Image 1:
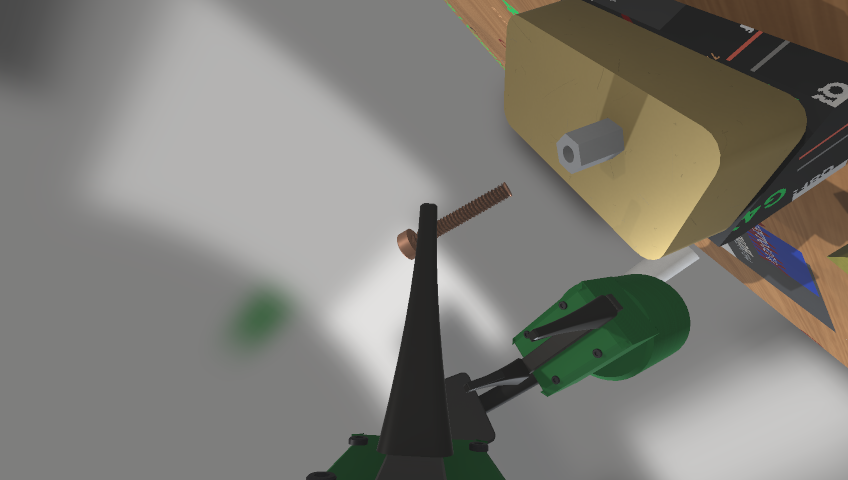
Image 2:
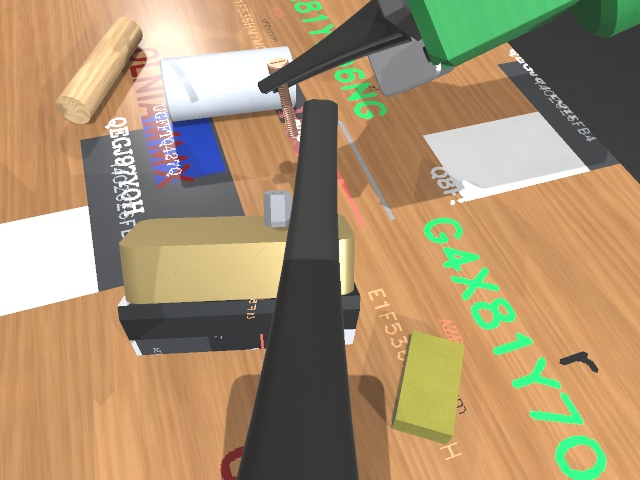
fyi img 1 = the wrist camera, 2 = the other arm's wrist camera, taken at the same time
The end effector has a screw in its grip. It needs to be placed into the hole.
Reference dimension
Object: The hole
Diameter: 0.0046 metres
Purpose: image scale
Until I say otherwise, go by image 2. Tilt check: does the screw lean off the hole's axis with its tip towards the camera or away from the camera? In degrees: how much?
away, 27°

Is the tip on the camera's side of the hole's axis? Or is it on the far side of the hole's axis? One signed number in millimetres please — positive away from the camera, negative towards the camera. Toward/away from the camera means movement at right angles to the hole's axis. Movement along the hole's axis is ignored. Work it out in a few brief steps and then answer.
Image 2: tip at (293, 135), hole at (277, 192)
Image 1: tip at (508, 188), hole at (568, 154)
Let g be the gap along the axis, d the offset away from image 2's camera, and s the offset to the right in image 2
s ≈ 7.0 mm
In image 2 it looks 21.8 mm out along the axis: 0.98 g + 0.19 d = 21.8
In image 1 it looks 2.7 mm across the axis (down is positive): -0.67 d + 0.74 s = 2.7
Solving: g = 21.5 mm, d = 3.7 mm
Answer: 3.7

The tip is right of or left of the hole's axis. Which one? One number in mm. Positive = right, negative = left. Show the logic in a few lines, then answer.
Tip at (293, 135), hole at (277, 192)
Gap along the axis ≈ 21.5 mm
Pushed straight in, it lands at (294, 190)
Its miss has a component of 17.7 px right
Scale that way ≈ 2.54 px/mm
Offset = 17.7 / 2.54 = 7.0 mm
Answer: 7.0

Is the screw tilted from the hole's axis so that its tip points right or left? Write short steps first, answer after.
Tip at (293, 135)
30 mm back along its center line: (277, 63)
If it were straight, that would be at (291, 53)
The difference has a component of 14.4 px left
At about 2.78 px/mm, that's 14.4 / 2.78 = 5.2 mm
Its rear end leans asin(5.2 / 30) = 10° that way, so its tip points right
Answer: right
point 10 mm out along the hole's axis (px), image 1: (534, 166)
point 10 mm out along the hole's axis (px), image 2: (276, 167)
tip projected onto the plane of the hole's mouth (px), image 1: (588, 158)

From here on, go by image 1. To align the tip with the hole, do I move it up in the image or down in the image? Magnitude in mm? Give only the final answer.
up, 2.8 mm

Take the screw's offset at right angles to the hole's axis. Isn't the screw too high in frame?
No
